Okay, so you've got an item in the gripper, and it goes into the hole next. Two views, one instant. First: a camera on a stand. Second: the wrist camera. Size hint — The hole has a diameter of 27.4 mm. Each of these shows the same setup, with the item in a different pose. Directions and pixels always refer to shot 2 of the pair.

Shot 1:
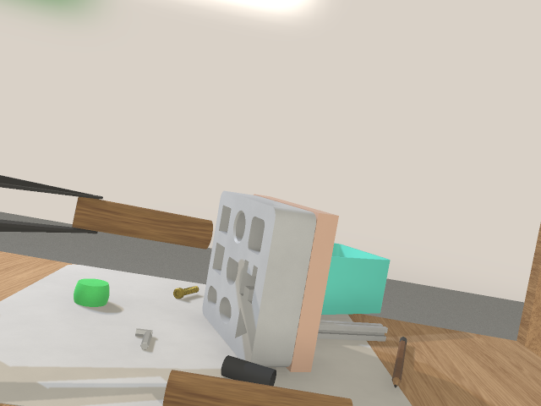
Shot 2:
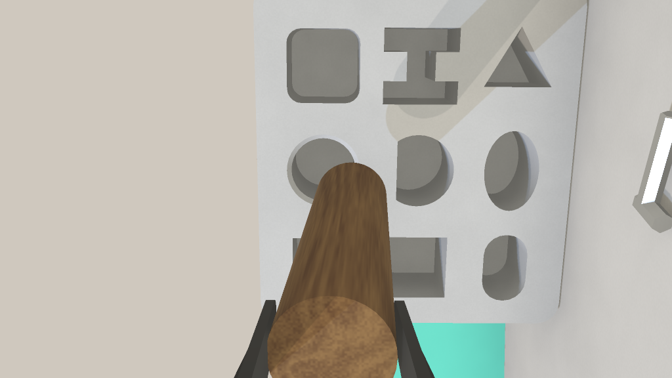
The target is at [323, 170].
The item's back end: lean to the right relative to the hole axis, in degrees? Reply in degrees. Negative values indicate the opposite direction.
-3.4
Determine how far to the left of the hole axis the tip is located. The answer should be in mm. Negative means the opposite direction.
-11.3
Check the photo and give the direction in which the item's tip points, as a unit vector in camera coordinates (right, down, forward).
[0.06, -0.27, 0.96]

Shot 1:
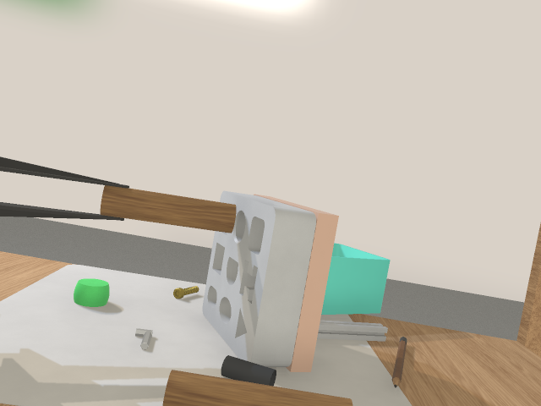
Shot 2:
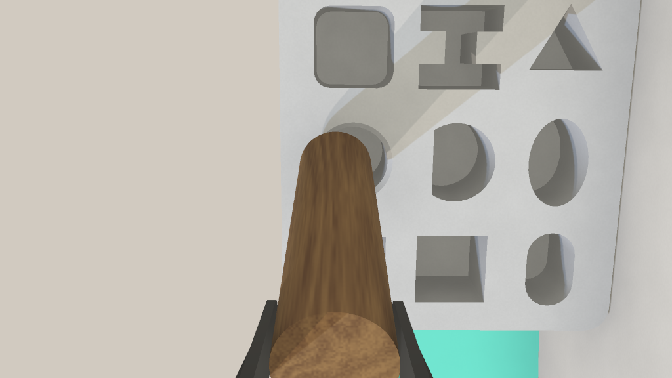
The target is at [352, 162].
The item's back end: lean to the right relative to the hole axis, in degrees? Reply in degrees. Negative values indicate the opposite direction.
-0.1
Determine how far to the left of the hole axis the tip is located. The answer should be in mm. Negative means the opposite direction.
6.7
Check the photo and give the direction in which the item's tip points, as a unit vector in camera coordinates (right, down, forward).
[0.00, -0.39, 0.92]

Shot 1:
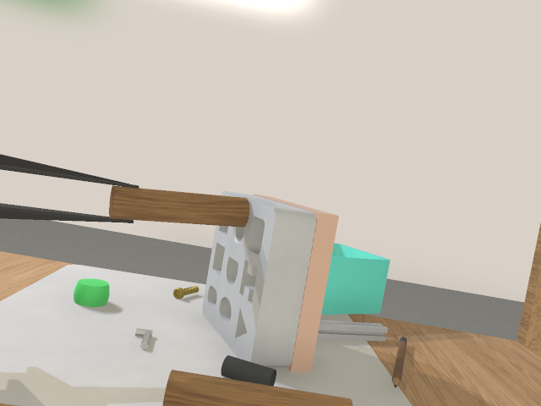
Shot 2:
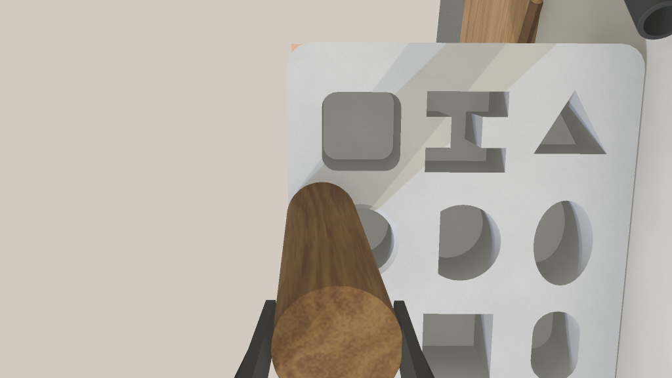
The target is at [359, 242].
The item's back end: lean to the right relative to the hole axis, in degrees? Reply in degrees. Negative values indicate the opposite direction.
2.9
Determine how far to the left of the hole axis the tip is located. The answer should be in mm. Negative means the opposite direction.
15.0
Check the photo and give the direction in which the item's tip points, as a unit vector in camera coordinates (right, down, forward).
[-0.05, -0.19, 0.98]

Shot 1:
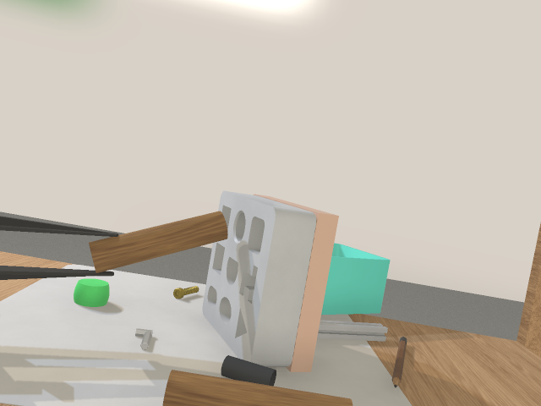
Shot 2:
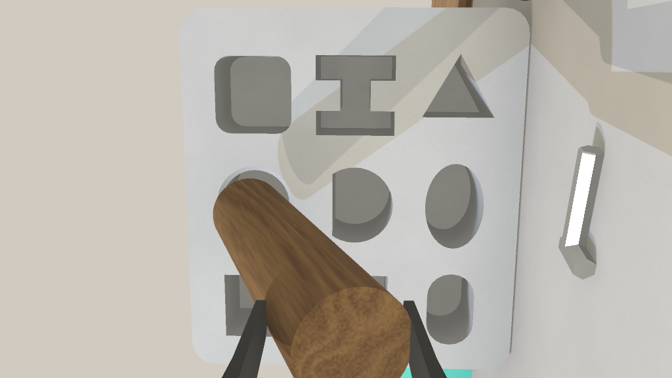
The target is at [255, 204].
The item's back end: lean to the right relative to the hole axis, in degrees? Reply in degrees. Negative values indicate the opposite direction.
20.7
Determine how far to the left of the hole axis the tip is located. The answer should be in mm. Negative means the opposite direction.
-0.2
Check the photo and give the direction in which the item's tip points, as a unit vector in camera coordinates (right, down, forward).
[-0.32, -0.20, 0.93]

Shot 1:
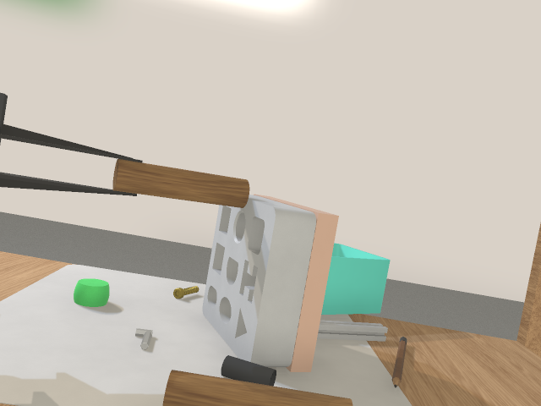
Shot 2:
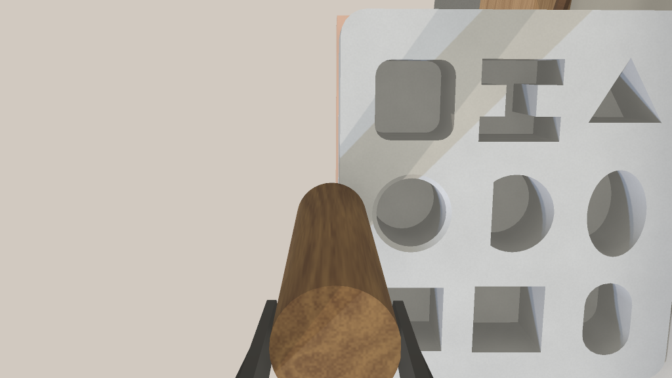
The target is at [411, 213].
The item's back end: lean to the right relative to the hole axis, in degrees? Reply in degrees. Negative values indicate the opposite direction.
0.0
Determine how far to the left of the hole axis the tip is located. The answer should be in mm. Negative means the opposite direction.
31.2
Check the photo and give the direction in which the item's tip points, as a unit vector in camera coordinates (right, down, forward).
[-0.01, -0.19, 0.98]

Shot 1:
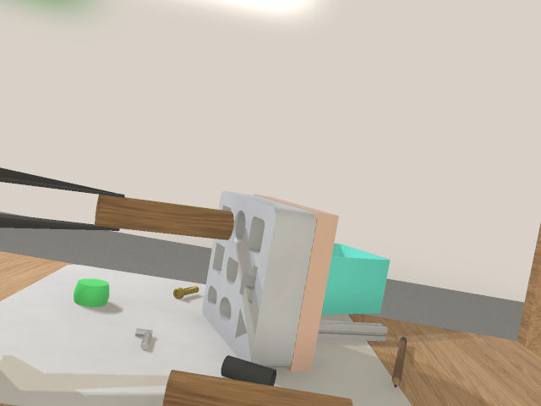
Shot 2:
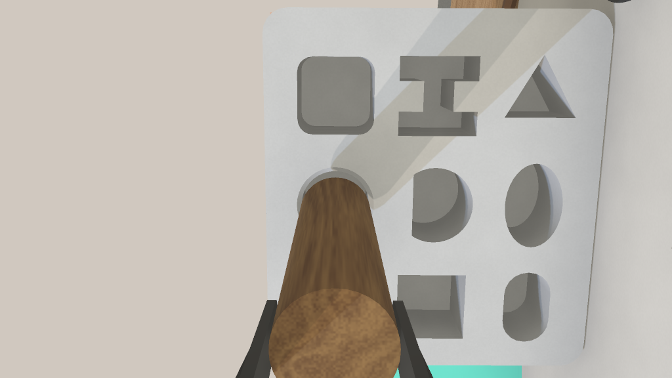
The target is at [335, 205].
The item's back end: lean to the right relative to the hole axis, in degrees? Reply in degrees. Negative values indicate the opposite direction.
0.0
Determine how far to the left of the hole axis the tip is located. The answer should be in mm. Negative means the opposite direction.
0.0
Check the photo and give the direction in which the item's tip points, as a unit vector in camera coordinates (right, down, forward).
[0.00, -0.21, 0.98]
